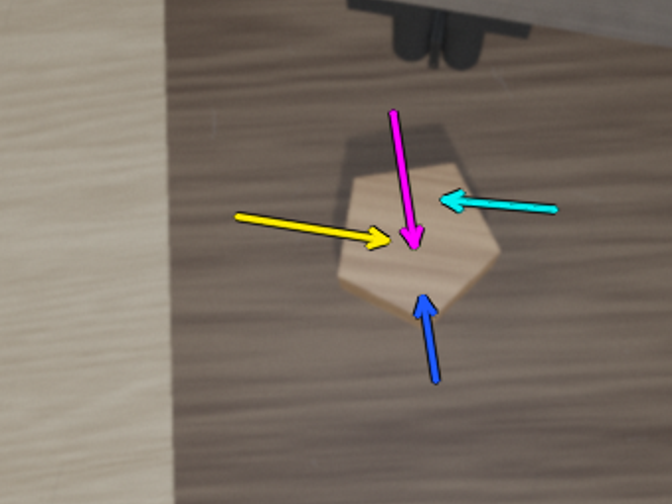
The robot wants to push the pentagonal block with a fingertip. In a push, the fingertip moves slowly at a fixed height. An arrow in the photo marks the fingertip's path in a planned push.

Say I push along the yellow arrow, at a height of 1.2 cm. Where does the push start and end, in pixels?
From (237, 216) to (386, 240)

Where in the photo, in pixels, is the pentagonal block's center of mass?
(414, 245)

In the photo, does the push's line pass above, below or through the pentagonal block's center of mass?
Through it

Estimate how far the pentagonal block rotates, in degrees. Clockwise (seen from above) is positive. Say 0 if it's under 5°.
0
